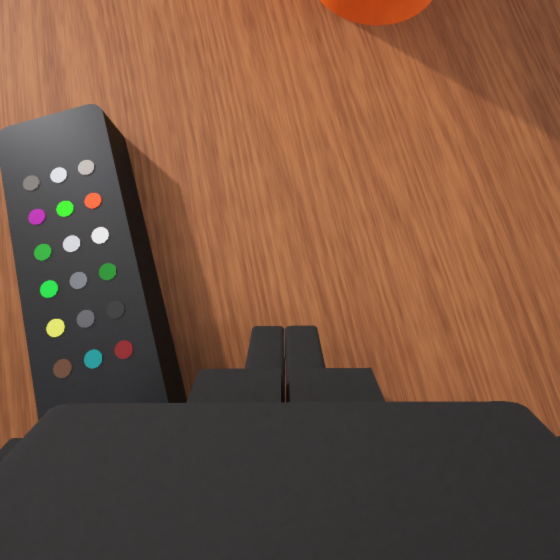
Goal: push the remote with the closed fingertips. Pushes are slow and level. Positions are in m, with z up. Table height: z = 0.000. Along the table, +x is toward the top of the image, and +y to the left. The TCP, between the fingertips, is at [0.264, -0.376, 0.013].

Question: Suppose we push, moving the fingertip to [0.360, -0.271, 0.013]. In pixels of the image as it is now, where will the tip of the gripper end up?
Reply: [59, 138]

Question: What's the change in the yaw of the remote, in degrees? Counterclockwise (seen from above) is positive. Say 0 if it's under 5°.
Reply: 18

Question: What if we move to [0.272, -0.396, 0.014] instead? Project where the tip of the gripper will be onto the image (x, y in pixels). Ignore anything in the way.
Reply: [334, 329]

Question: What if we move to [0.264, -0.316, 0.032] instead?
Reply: [109, 353]
